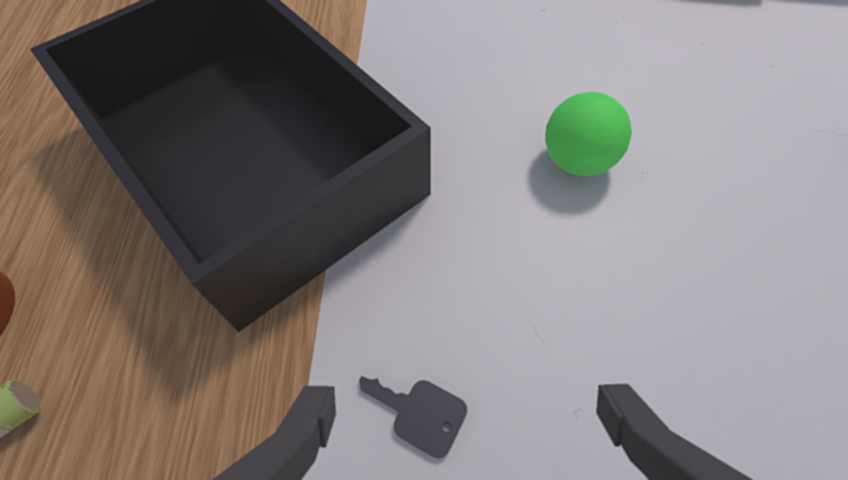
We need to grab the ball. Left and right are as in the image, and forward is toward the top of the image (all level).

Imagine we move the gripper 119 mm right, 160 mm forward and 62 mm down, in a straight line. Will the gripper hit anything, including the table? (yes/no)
yes

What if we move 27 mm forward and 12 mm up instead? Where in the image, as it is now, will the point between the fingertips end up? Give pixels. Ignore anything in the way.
(464, 295)

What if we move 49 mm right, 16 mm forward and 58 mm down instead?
(575, 391)
